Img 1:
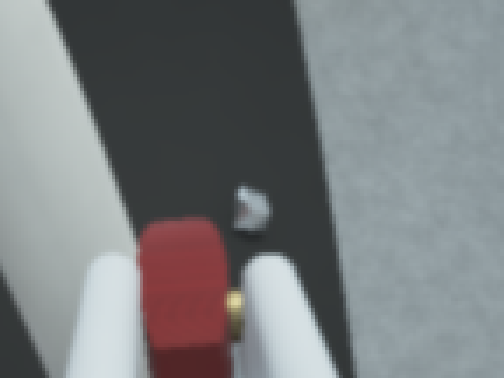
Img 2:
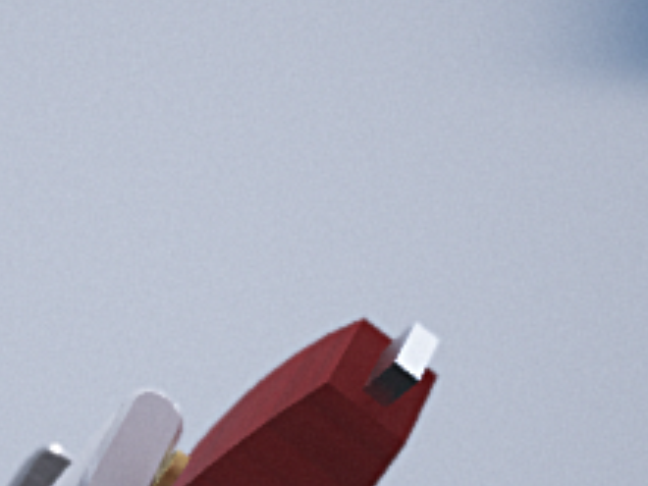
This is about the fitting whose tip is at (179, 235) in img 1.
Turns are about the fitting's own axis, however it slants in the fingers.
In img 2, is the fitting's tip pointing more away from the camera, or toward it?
toward
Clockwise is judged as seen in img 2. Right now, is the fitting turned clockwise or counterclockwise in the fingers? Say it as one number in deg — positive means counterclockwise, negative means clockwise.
-6
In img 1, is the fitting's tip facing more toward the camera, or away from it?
away
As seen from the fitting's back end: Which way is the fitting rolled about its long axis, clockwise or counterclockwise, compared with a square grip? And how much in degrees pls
counterclockwise, 6 degrees
